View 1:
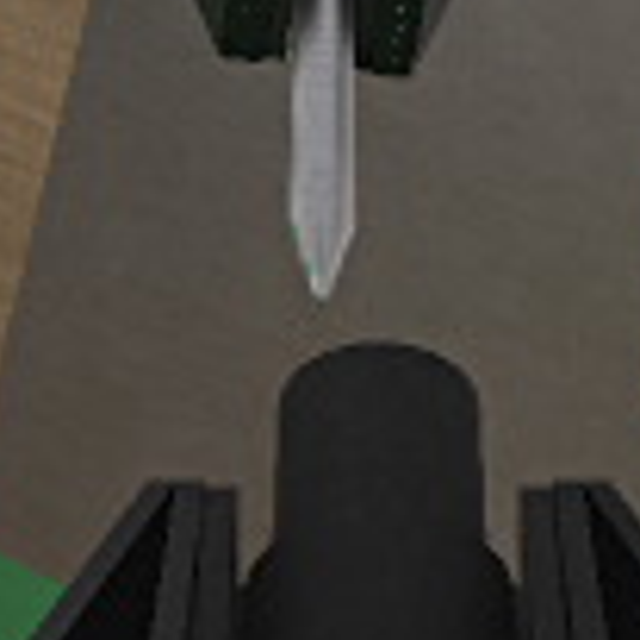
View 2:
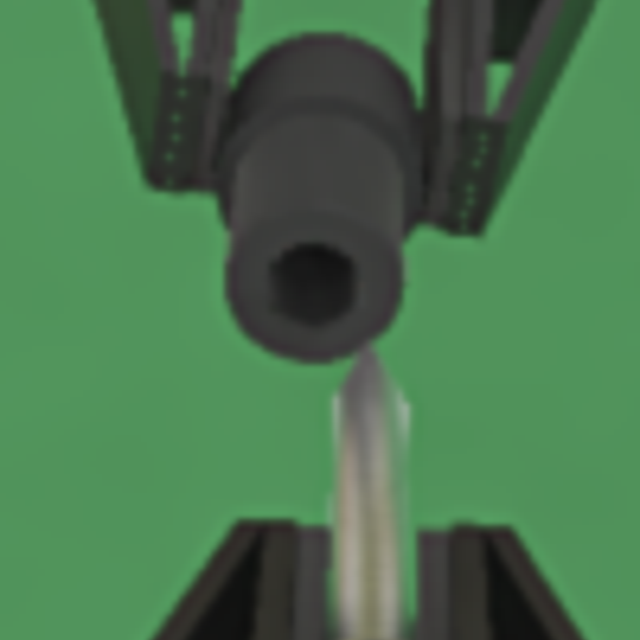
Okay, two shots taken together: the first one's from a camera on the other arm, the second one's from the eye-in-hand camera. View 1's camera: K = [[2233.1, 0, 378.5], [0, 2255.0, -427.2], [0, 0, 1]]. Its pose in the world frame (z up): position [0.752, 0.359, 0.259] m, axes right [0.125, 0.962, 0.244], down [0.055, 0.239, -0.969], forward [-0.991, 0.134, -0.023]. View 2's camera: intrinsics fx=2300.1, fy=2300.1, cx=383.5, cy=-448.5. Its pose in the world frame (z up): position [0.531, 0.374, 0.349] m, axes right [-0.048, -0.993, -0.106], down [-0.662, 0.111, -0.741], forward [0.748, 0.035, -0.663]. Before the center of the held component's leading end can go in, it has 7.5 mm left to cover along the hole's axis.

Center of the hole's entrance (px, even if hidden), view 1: (379, 407)
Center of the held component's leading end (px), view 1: (320, 302)
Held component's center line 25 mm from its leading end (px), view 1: (324, 32)
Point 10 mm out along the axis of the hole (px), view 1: (379, 281)
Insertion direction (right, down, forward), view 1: [0.00, 0.50, -0.86]
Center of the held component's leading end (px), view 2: (368, 346)
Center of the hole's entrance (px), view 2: (313, 286)
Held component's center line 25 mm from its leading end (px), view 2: (370, 597)
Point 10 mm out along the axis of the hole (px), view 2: (308, 370)
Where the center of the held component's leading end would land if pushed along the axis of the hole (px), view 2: (369, 284)
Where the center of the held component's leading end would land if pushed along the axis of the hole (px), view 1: (318, 398)

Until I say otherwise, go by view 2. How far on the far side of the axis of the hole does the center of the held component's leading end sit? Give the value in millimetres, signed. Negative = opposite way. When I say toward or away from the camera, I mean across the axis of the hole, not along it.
0

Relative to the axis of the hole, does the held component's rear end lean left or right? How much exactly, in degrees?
Right, 1°

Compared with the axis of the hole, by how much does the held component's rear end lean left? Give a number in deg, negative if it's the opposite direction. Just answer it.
-1

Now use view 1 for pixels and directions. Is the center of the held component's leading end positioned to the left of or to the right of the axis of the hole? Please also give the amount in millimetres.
Left, 4 mm

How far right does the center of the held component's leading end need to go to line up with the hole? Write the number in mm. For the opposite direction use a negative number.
4
